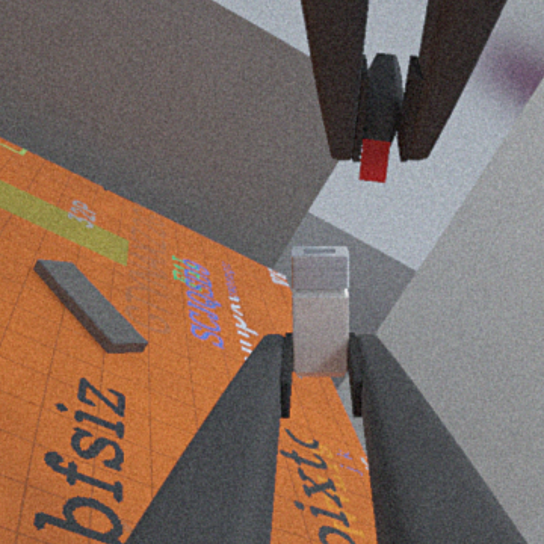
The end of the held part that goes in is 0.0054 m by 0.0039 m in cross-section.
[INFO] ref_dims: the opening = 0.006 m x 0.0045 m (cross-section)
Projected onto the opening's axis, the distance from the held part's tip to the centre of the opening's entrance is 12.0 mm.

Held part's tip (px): [371, 181]
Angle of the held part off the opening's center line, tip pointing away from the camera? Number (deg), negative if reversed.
-4
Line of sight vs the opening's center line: 78°
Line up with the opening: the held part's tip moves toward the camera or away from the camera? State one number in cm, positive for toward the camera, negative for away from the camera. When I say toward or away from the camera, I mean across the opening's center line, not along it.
+0.93
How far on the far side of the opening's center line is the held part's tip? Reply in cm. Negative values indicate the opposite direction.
+0.93
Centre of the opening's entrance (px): [319, 250]
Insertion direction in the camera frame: [0.00, 0.95, 0.30]
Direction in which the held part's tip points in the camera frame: [-0.11, 0.96, 0.24]
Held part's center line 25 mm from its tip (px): [386, 55]
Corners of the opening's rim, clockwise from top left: [304, 248], [335, 248], [336, 253], [303, 253]
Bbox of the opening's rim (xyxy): [303, 248, 336, 253]
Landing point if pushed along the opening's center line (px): [371, 241]
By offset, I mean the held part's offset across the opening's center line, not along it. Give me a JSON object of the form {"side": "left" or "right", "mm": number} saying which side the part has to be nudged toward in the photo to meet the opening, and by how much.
{"side": "left", "mm": 9.8}
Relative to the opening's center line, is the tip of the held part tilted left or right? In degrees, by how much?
Left, 6°
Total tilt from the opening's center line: 7°
